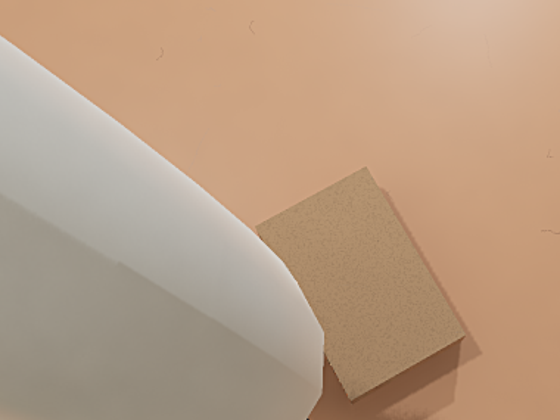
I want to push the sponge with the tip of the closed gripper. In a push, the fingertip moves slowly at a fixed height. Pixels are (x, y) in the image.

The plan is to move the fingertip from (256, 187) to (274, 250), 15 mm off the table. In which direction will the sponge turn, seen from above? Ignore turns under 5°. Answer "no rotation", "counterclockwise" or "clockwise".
counterclockwise
